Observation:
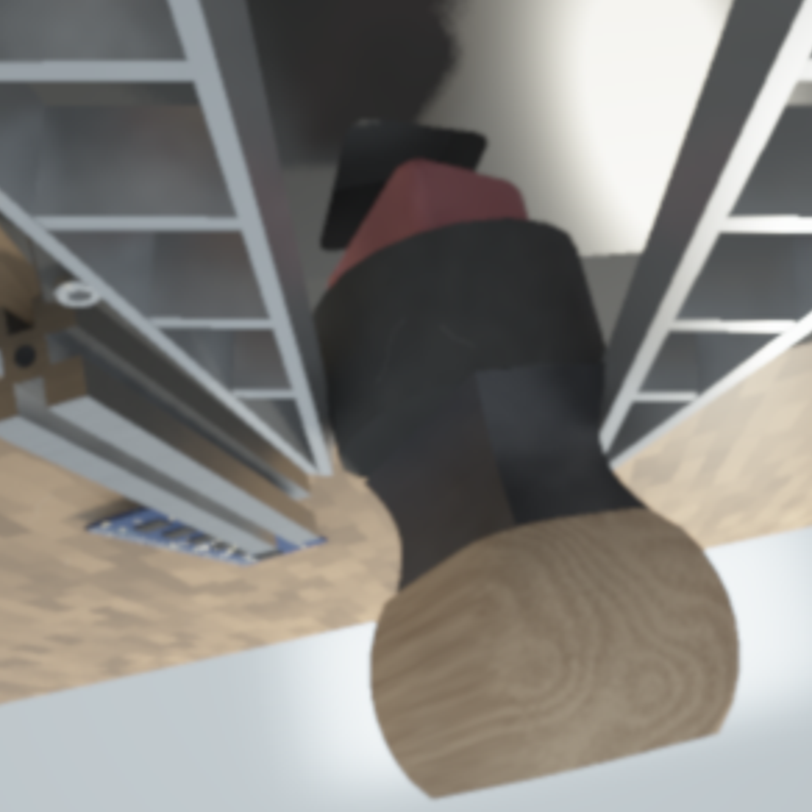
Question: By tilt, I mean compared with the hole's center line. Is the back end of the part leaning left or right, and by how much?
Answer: Right, 2°
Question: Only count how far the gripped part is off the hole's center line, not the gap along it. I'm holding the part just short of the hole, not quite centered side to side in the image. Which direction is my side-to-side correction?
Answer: Leftward.
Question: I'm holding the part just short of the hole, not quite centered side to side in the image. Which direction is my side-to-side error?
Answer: Rightward.
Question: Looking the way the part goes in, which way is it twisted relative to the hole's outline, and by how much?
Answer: Clockwise, 11°
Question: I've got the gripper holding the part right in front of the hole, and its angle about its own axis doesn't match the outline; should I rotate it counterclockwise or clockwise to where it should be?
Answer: Rotate it 11° counterclockwise.
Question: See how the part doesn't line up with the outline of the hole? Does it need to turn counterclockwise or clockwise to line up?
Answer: counterclockwise
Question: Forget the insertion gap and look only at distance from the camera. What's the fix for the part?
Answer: Move it away from the camera.
